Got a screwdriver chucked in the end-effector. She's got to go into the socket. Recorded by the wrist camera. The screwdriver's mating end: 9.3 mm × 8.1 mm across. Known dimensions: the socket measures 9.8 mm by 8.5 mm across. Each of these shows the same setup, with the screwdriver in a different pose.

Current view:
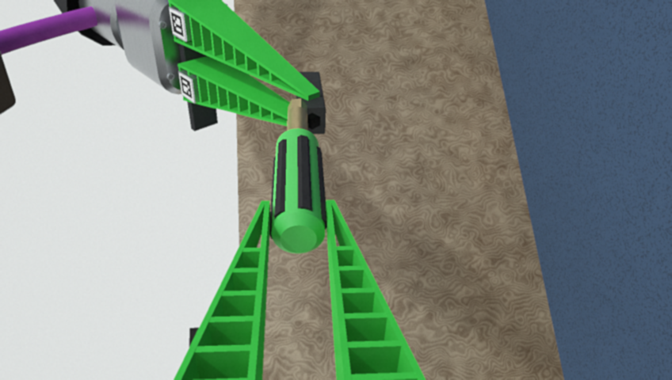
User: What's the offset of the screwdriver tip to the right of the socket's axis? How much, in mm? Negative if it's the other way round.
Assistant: -6.5
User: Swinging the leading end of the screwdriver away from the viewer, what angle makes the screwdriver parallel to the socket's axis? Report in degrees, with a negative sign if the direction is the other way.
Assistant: -1
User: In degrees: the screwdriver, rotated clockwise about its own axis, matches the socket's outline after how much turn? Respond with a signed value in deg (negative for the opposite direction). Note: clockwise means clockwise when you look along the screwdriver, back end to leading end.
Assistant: -23
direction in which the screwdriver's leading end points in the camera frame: [-0.06, -0.58, 0.81]
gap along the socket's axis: 2.1 mm

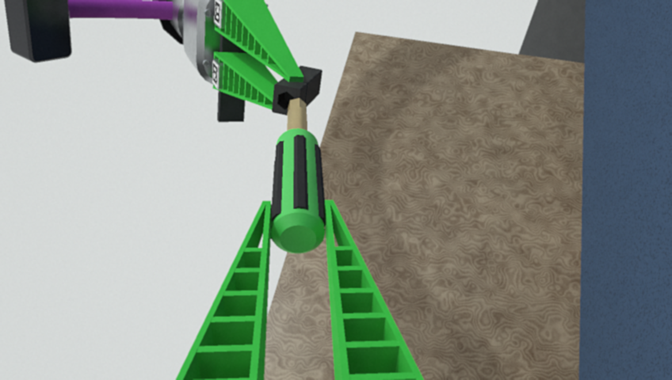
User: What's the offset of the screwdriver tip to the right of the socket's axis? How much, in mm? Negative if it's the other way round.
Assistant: 7.3
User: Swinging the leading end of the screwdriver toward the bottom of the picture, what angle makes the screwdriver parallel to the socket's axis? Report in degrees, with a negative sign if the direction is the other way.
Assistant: 10
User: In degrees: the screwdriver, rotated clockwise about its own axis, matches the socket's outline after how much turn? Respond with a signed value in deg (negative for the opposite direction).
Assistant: -9
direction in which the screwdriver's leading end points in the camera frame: [-0.06, -0.58, 0.81]
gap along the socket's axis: 5.0 mm

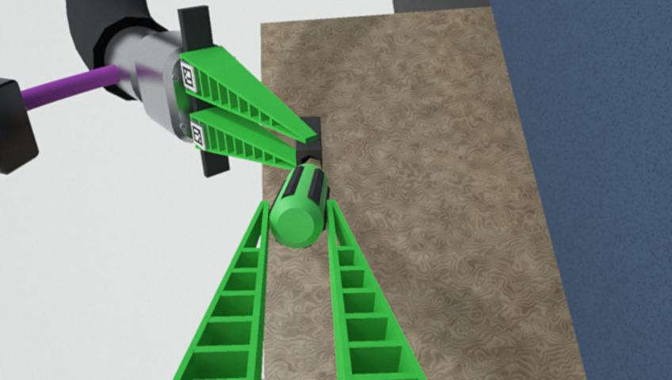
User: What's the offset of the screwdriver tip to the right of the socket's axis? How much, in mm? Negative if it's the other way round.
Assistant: 1.9
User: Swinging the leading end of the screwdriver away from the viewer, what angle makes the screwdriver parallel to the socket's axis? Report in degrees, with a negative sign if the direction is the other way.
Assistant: -16
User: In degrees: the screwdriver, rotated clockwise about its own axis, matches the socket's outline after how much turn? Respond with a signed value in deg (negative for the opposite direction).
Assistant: 12
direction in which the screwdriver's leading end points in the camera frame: [0.01, -0.24, 0.97]
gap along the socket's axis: 2.1 mm

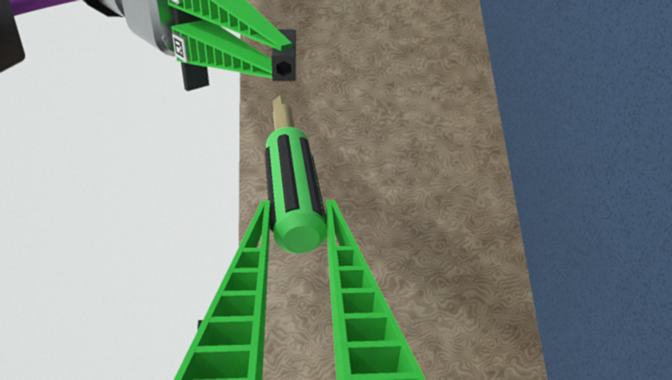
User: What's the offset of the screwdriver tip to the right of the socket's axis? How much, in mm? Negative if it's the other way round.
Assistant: -0.3
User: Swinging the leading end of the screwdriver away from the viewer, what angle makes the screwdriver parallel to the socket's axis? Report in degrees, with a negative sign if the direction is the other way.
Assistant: 1
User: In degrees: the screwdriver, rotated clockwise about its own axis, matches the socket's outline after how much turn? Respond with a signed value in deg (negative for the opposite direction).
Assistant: 8
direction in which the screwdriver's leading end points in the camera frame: [-0.15, -0.59, 0.79]
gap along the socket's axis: 48.3 mm

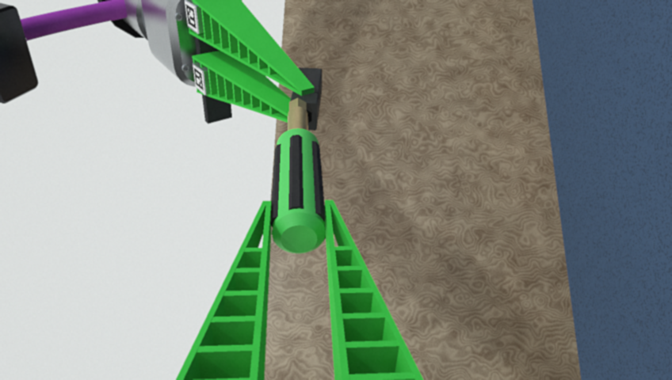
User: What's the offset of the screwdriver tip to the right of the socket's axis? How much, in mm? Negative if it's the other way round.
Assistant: -3.7
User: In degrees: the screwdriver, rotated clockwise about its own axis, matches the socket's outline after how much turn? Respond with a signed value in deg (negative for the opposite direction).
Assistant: -2
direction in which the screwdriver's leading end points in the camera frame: [-0.06, -0.58, 0.81]
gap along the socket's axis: 0.9 mm

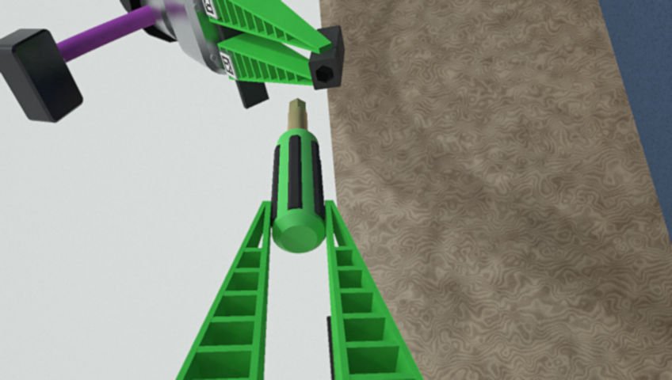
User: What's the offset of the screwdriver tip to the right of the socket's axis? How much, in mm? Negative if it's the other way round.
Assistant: -9.7
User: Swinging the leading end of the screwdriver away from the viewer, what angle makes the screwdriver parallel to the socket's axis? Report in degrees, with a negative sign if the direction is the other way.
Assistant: -3
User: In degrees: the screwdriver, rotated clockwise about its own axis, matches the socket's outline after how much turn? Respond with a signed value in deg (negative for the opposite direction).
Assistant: -13
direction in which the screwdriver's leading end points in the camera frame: [-0.06, -0.58, 0.81]
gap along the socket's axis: 6.6 mm

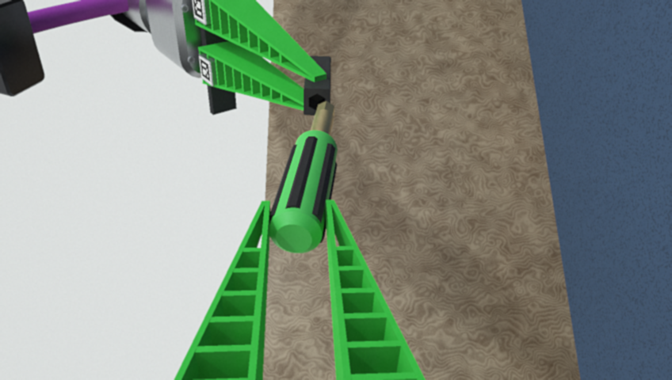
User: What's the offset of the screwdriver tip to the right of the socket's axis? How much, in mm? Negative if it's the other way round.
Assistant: 4.9
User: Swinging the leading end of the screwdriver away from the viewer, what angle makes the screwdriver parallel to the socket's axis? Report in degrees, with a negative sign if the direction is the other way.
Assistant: 0
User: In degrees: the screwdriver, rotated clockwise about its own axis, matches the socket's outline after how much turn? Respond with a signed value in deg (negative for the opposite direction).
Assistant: 0
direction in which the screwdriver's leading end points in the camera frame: [0.09, -0.56, 0.82]
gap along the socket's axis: 11.0 mm

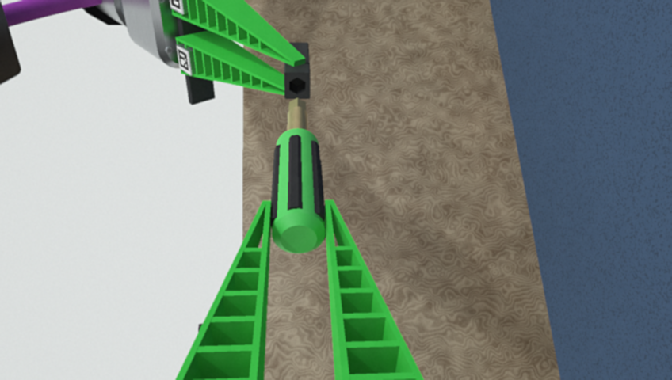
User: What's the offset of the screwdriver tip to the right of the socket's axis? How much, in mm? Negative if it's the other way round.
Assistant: 0.0
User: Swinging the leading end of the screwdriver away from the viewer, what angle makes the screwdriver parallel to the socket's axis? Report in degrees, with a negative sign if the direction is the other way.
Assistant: 0
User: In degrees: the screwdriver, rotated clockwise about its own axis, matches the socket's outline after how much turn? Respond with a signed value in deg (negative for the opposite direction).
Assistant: 0
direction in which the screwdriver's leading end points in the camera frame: [-0.06, -0.58, 0.81]
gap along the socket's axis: 23.5 mm
